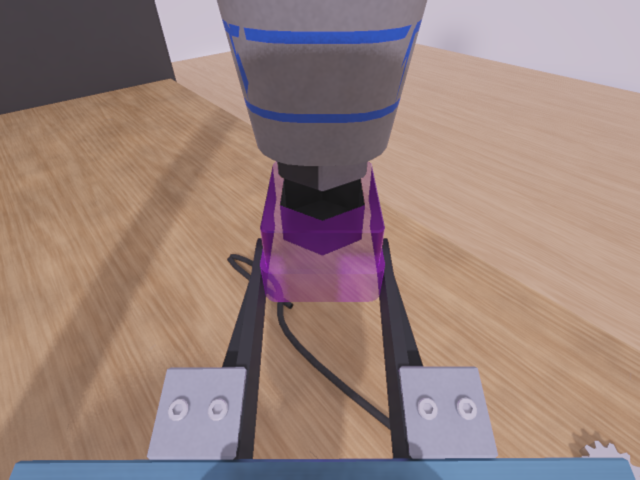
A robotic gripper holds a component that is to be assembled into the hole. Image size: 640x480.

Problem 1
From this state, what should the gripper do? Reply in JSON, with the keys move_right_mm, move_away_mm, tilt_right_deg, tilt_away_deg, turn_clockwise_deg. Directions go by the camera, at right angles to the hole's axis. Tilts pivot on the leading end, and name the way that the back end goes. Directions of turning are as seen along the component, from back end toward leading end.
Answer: {"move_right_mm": 0.0, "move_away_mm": -0.3, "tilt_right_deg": 0, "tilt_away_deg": 0, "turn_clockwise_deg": 0}
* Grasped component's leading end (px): (322, 165)
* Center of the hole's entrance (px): (322, 191)
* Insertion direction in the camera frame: [0.00, 0.74, 0.67]
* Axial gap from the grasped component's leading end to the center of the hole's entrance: 7.7 mm
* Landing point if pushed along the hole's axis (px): (322, 190)
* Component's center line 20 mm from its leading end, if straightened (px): (322, 82)
